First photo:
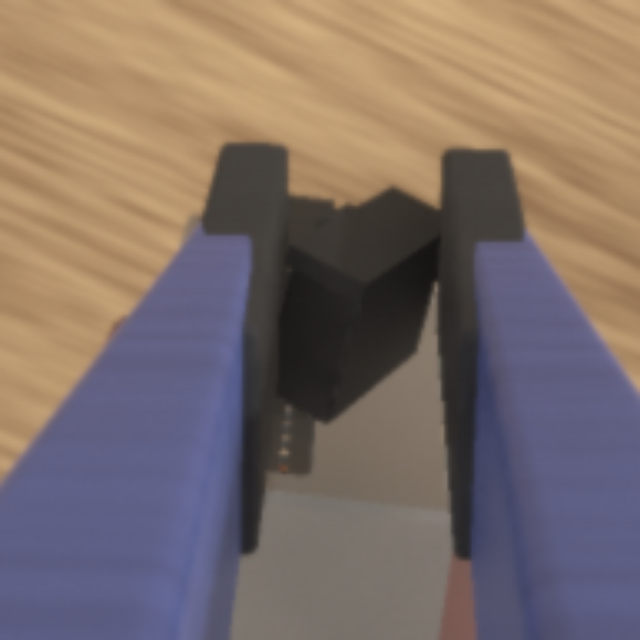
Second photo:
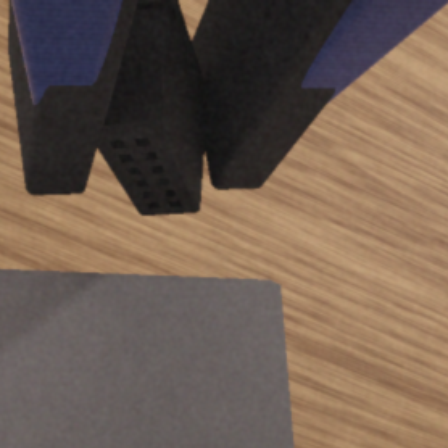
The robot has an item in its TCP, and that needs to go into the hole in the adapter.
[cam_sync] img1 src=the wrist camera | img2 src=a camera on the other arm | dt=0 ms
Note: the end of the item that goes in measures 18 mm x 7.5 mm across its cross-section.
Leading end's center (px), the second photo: [148, 176]
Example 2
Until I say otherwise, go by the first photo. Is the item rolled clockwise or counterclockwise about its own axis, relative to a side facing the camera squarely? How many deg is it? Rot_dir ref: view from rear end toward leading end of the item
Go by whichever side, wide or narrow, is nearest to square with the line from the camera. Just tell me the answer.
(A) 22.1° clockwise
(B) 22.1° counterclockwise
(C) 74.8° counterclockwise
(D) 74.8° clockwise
A
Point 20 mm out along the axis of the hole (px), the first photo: [300, 233]
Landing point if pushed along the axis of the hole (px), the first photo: [326, 481]
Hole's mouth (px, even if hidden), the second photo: [86, 310]
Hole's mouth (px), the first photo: [276, 415]
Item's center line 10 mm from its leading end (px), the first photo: [368, 274]
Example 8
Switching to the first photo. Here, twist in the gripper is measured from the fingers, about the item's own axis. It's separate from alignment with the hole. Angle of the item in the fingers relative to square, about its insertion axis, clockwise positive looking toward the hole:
+29.2°
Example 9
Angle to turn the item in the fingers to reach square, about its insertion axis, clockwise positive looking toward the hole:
-29.2°
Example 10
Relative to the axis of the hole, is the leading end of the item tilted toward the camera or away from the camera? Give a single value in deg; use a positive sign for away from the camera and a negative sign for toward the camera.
0.1
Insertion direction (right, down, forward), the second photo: [0.05, 0.98, -0.19]
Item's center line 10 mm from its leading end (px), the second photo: [155, 92]
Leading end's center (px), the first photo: [341, 369]
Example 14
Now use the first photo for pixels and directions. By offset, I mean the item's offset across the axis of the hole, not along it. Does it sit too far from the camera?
No.
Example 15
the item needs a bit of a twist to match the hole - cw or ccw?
ccw
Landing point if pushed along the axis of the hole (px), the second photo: [153, 283]
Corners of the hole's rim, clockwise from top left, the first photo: [245, 360], [319, 369], [311, 476], [227, 466]
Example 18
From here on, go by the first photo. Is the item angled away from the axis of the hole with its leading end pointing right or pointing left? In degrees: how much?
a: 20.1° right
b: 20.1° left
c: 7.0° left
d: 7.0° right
c
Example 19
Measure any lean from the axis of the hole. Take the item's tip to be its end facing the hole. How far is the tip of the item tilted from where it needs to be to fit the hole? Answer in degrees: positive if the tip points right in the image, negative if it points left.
-7.0°
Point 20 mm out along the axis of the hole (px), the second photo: [82, 148]
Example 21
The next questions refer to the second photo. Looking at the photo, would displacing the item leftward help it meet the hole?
Yes
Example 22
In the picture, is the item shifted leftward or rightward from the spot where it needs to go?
It's shifted rightward.
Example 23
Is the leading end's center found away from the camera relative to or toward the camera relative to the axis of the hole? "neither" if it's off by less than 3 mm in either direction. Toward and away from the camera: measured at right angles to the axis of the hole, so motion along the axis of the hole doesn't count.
Toward
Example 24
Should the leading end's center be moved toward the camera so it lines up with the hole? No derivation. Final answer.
No
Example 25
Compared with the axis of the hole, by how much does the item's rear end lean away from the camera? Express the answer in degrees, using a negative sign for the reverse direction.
1.0
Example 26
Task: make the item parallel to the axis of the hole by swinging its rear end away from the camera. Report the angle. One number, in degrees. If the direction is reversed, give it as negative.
-1.0
